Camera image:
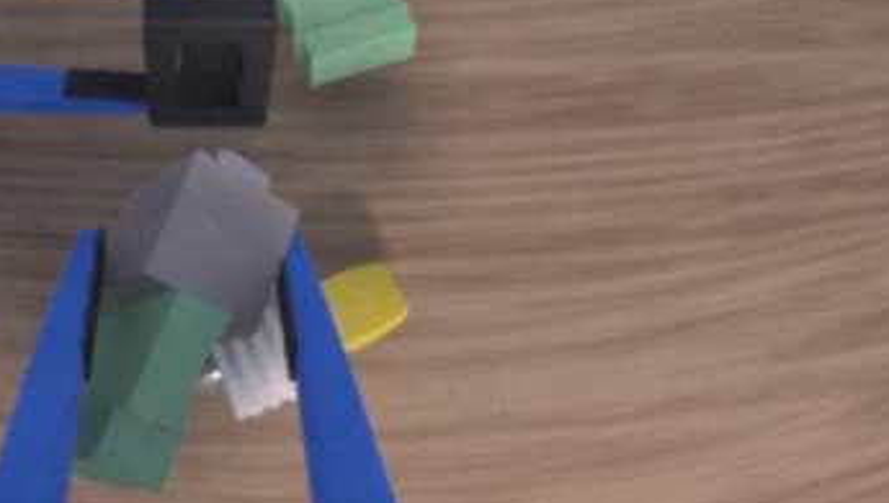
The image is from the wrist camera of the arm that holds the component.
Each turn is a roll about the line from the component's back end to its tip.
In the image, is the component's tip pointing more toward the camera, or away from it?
away
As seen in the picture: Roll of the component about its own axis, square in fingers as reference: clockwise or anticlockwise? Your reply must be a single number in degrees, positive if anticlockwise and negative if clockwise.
-30
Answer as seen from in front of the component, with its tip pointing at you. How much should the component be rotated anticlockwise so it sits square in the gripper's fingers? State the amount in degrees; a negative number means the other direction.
-30
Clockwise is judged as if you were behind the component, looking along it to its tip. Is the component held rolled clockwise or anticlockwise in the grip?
clockwise
